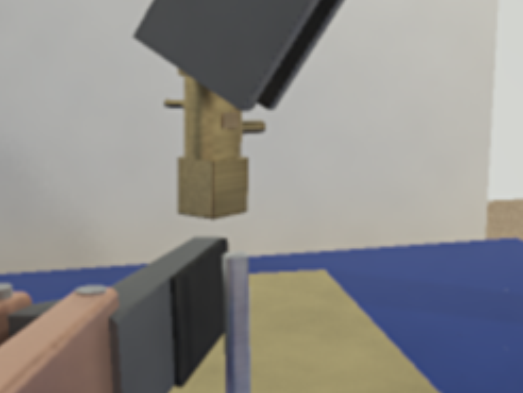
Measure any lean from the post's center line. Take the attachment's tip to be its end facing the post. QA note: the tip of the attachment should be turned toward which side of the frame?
Right
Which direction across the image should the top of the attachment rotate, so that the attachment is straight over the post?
Left
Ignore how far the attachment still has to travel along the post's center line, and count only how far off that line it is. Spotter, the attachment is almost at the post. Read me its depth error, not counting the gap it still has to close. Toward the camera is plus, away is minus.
-5 mm
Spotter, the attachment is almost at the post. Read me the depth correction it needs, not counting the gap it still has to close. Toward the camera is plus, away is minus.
+5 mm
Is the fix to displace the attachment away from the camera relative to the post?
No
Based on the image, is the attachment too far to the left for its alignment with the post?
Yes
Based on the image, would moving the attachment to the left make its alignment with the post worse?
Yes
